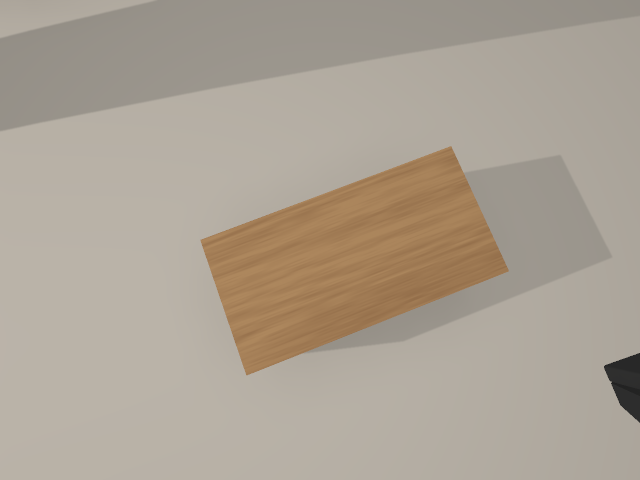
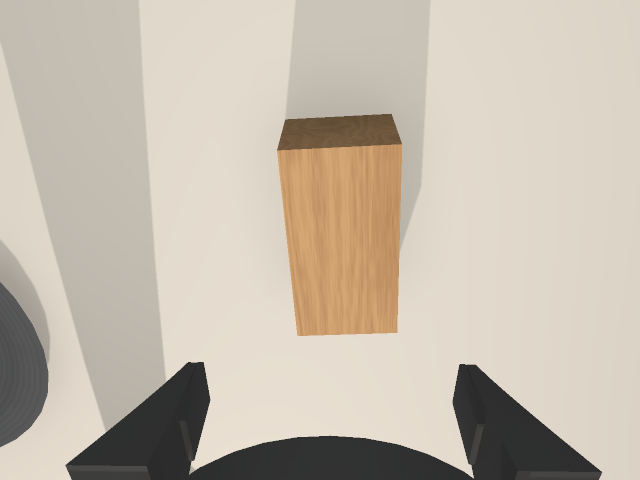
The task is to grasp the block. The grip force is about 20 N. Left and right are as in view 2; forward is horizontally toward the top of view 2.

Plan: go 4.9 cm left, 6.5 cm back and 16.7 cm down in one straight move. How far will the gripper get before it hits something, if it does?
About 12.1 cm
